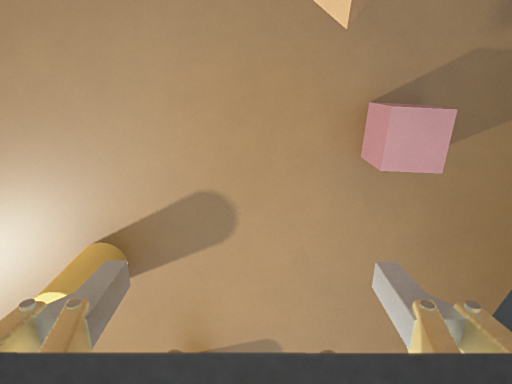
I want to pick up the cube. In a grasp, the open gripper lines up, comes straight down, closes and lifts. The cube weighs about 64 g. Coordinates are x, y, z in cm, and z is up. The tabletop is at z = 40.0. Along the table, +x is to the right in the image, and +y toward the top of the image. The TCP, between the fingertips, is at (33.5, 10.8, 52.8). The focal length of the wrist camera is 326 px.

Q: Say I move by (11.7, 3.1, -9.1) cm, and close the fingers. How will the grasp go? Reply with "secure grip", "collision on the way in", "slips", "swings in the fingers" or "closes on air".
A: secure grip
